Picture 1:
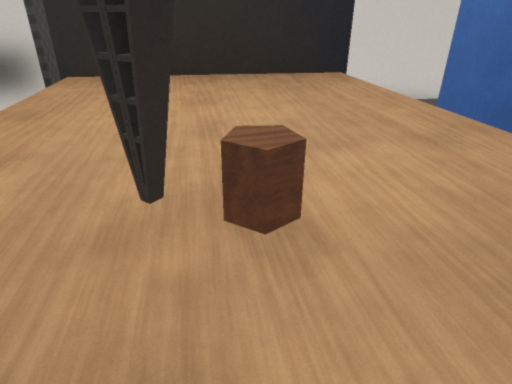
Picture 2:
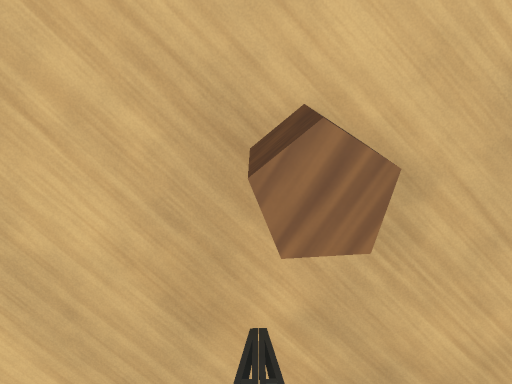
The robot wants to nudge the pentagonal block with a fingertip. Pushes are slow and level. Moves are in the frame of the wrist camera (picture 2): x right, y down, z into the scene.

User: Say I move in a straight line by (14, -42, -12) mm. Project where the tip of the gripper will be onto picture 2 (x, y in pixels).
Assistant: (303, 219)

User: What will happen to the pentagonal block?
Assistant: It slides along with almost no turn.

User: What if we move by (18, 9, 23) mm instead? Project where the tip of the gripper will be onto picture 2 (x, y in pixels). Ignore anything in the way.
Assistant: (303, 339)
